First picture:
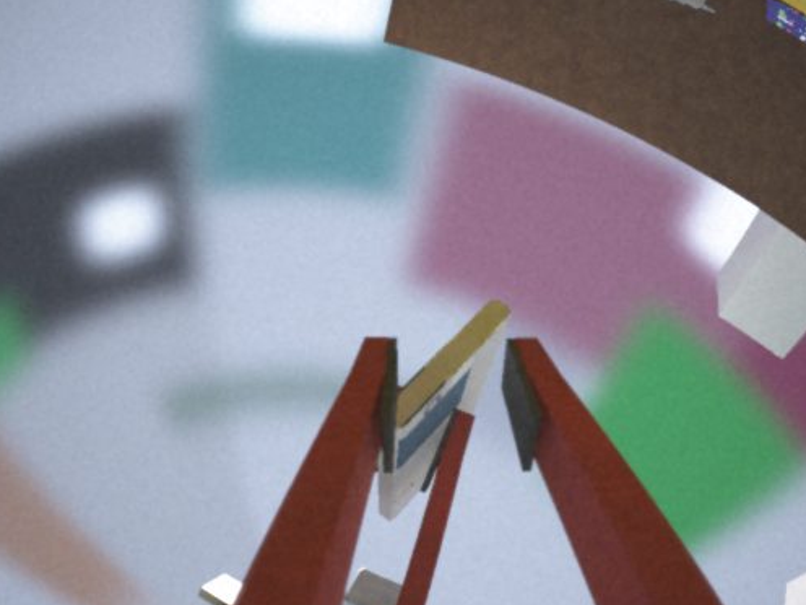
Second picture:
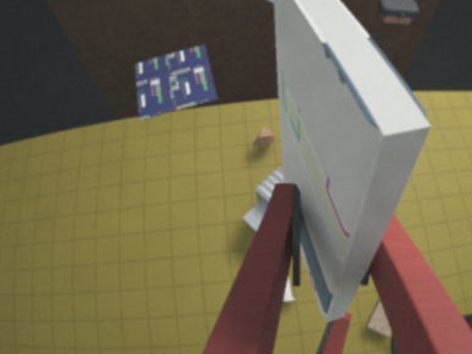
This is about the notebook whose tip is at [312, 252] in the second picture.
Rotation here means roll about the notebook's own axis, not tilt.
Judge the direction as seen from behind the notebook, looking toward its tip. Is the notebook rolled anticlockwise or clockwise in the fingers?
anticlockwise

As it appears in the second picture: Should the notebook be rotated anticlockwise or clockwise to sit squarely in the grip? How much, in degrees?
17 deg clockwise

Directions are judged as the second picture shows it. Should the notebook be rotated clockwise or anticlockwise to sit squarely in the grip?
clockwise
